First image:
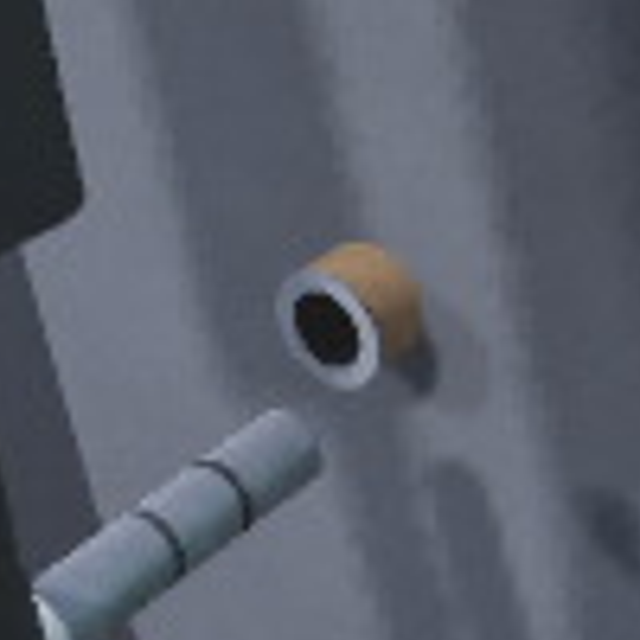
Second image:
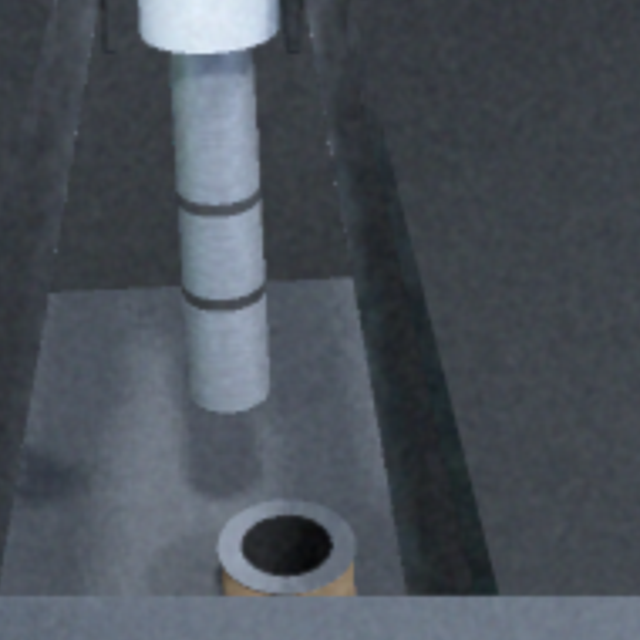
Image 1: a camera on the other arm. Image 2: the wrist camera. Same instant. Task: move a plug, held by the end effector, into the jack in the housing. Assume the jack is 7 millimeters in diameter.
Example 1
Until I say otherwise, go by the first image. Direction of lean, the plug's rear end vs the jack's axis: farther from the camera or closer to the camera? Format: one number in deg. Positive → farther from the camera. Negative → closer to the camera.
0
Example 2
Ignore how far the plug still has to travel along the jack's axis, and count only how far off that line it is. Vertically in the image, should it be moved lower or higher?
Higher
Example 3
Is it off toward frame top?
No
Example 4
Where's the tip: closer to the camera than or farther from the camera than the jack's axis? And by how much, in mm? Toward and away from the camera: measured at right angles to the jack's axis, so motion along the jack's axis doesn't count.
1 mm closer
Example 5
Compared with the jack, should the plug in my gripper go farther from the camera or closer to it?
It should go farther from the camera.
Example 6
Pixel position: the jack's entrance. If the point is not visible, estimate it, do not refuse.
[326, 329]
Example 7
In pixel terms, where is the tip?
[298, 440]
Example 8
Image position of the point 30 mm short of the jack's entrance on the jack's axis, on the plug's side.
[63, 514]
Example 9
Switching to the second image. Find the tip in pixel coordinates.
[229, 399]
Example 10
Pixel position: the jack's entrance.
[286, 545]
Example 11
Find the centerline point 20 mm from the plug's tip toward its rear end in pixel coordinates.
[216, 154]
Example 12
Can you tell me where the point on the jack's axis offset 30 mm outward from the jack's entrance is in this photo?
[267, 167]
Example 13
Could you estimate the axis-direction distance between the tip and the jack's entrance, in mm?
9
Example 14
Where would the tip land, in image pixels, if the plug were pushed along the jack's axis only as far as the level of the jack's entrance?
[235, 508]
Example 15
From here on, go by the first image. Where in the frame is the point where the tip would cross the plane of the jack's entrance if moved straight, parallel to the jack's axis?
[373, 385]
